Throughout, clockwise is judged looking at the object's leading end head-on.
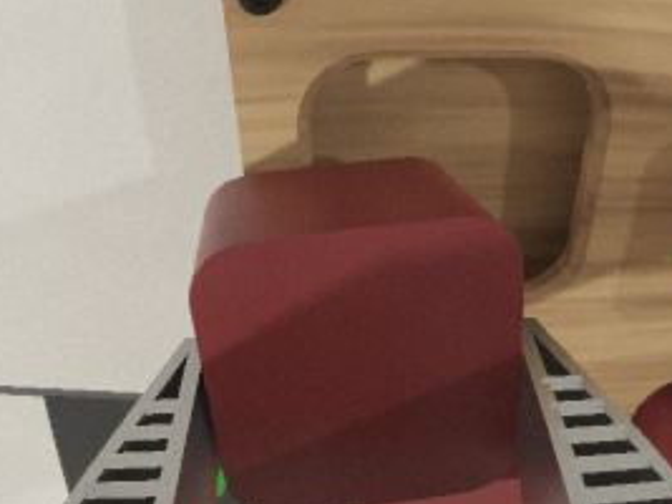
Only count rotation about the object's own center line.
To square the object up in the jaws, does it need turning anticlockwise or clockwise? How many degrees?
1.2° anticlockwise
